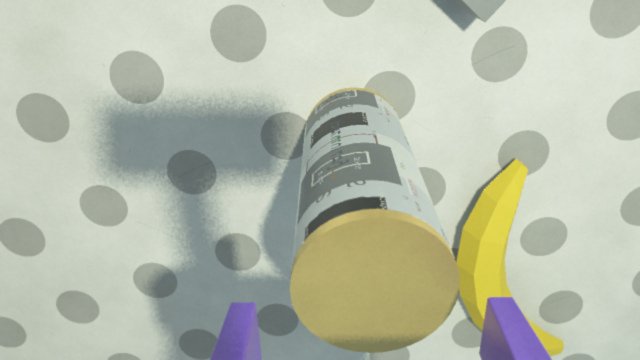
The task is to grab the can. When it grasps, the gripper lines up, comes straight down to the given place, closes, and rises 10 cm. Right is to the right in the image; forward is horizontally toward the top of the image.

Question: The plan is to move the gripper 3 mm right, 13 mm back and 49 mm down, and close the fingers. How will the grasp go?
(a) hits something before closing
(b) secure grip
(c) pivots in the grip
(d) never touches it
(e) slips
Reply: b
